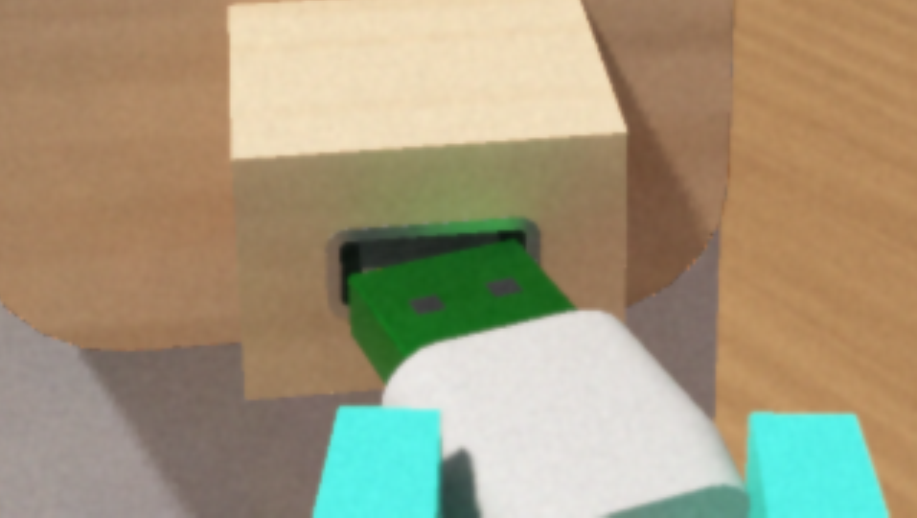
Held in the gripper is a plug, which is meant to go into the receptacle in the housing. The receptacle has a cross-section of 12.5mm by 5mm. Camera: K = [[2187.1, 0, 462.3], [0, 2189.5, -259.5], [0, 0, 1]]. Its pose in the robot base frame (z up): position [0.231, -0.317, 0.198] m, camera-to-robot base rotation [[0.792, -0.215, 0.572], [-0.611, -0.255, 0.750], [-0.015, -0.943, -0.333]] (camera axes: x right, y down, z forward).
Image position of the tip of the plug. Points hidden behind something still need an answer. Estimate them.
(433, 285)
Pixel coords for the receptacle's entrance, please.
(433, 267)
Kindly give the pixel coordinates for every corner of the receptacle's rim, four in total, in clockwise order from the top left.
(339, 241), (526, 228), (527, 293), (341, 307)
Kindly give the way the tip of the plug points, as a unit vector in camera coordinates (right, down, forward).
[-0.38, -0.25, 0.89]
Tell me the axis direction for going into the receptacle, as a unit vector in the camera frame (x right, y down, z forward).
[-0.11, -0.33, 0.94]
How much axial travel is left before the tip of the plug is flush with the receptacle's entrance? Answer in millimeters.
1.9 mm
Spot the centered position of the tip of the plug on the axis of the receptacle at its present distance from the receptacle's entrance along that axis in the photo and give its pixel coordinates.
(436, 283)
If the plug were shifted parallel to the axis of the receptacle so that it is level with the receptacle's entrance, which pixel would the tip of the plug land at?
(431, 269)
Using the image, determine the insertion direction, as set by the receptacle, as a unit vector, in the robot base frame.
[0.52, 0.85, 0.00]
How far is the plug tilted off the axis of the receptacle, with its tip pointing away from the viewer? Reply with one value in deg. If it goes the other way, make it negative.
+1.3
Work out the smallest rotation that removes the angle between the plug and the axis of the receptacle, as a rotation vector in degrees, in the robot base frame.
[3, -2, -16]
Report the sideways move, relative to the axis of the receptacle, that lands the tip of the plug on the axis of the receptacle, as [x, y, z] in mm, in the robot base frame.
[0.2, -0.1, 0.1]
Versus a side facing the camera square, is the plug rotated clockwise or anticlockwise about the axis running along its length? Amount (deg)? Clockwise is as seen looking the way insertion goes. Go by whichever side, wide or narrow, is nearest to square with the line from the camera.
Clockwise, 31.6°
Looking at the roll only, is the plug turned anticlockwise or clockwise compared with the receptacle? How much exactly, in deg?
Clockwise, 0.7°
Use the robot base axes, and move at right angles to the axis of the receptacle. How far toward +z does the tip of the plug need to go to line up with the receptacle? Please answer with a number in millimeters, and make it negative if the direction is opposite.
+0.1
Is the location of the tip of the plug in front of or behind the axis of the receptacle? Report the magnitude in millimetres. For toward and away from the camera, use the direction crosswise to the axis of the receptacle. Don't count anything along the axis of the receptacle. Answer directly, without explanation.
Behind, 0.1 mm
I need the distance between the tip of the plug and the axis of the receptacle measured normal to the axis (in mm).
0.2 mm
